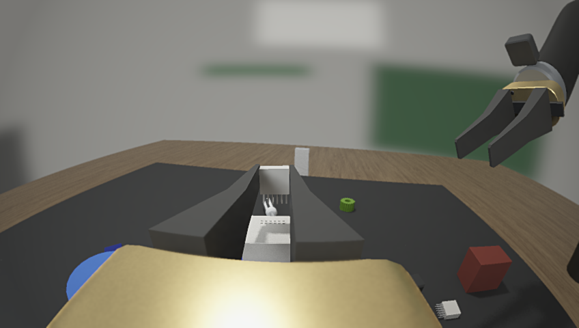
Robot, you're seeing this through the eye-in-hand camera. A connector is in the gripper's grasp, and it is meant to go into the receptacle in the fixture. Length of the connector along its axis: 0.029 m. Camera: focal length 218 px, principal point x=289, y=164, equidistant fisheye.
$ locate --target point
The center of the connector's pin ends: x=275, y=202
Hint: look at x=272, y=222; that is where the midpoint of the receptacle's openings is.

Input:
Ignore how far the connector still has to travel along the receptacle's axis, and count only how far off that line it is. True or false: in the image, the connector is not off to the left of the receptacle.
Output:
True
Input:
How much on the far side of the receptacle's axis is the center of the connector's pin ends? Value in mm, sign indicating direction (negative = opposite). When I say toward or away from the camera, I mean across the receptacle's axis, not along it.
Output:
2.9
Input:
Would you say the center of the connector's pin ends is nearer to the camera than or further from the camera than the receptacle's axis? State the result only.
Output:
Further
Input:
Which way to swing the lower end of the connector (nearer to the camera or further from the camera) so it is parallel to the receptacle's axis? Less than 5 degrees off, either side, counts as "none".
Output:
none
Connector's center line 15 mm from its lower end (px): x=274, y=184
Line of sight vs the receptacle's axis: 60 degrees
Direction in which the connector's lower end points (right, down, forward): [0.00, 0.97, 0.24]
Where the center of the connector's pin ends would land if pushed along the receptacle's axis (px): x=275, y=220
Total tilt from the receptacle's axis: 2 degrees
